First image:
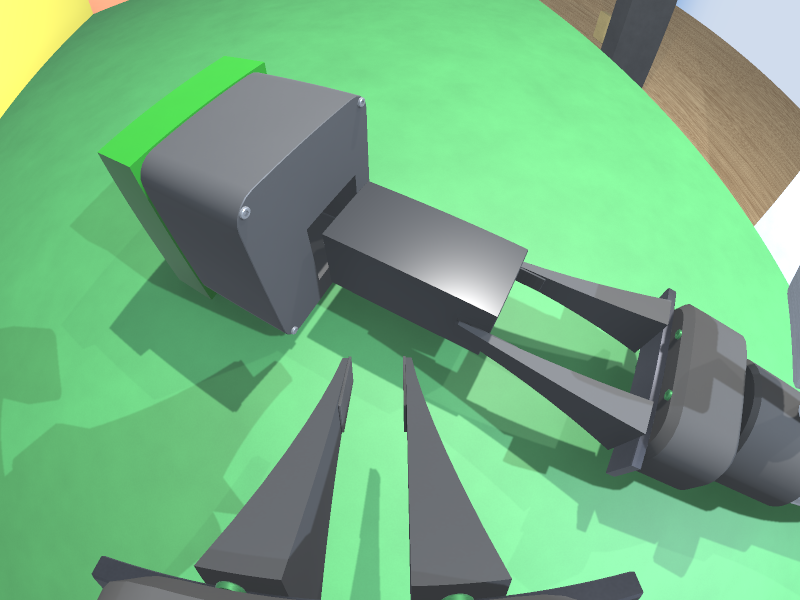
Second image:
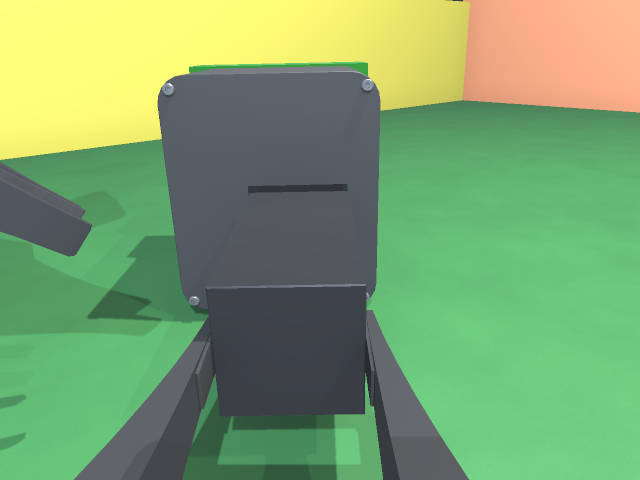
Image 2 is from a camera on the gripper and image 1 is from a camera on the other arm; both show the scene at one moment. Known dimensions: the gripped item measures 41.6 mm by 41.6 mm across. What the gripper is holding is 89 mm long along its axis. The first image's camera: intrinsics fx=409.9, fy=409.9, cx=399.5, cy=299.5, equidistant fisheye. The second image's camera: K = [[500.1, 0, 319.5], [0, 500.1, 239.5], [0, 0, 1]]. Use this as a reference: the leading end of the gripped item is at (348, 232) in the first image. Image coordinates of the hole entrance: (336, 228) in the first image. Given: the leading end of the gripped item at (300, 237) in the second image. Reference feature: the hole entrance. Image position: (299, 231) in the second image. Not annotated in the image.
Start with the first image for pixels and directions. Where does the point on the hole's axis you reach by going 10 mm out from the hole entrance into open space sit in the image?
(351, 235)
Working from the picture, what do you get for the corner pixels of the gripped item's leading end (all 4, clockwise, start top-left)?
(367, 180), (369, 231), (331, 281), (321, 233)
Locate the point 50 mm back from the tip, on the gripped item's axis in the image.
(432, 270)
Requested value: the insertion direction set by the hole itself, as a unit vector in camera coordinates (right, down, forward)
[-0.88, -0.42, 0.22]
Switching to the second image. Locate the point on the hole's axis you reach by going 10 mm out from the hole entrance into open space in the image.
(298, 239)
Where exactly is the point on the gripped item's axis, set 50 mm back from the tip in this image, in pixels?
(295, 289)
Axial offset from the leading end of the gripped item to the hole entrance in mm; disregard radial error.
7 mm
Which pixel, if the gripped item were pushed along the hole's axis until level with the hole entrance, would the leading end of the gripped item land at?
(301, 231)
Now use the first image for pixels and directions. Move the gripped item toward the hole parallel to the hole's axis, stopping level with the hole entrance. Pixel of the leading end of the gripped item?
(337, 227)
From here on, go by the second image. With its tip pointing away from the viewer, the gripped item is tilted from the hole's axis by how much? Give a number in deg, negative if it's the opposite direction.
0
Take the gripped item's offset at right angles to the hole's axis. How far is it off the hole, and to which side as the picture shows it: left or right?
1 mm to the right
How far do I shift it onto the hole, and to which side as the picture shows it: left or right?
1 mm to the left
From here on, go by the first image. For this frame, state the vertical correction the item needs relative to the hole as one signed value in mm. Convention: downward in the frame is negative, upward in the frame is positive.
-1 mm
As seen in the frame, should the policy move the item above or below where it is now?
Below
